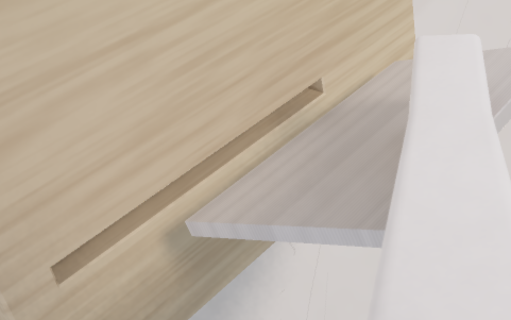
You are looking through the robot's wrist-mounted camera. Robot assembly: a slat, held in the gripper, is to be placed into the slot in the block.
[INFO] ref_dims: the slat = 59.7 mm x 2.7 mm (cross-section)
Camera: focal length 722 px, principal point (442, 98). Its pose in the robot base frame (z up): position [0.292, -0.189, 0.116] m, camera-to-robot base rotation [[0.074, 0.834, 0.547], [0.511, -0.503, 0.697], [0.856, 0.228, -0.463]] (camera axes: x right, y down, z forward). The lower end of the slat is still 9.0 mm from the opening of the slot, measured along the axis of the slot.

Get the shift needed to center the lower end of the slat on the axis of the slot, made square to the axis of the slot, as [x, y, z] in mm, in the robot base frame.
[-0.6, -15.1, 0.0]
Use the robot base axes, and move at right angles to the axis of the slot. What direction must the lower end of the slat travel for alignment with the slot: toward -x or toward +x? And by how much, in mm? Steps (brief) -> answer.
Move toward the bottom of the picture ≈ 10.7 mm, along [0.67, -0.74, 0.00]
Move further from the camera ≈ -10.6 mm, along [0.74, 0.67, 0.00]
x: 10.7 × 0.67 + -10.6 × 0.74 = -0.7 mm
=> 0.7 mm -x
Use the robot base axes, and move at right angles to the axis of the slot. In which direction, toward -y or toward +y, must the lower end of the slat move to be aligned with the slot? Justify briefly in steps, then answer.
Move toward the bottom of the picture ≈ 10.7 mm, along [0.67, -0.74, 0.00]
Move further from the camera ≈ -10.6 mm, along [0.74, 0.67, 0.00]
y: 10.7 × -0.74 + -10.6 × 0.67 = -15.0 mm
=> -y
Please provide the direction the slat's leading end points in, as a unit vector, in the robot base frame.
[0.30, -0.06, -0.95]
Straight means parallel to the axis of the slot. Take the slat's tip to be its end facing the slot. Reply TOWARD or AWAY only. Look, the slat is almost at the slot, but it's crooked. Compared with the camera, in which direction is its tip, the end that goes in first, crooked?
AWAY
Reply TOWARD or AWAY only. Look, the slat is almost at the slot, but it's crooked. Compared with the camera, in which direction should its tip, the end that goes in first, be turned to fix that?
TOWARD
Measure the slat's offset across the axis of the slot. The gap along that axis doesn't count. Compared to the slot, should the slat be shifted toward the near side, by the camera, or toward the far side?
Toward the near side, 10.6 mm.
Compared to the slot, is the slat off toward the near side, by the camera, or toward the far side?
Toward the far side, 10.6 mm.
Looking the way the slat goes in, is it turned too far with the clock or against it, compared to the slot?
With it
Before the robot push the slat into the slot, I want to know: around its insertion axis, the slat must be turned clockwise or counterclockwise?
Counterclockwise
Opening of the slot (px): (213, 164)
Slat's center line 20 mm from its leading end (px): (395, 129)
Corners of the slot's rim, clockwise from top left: (52, 267), (322, 78), (324, 93), (60, 285)
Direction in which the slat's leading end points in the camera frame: [-0.82, 0.07, 0.56]
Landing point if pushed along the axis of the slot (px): (272, 122)
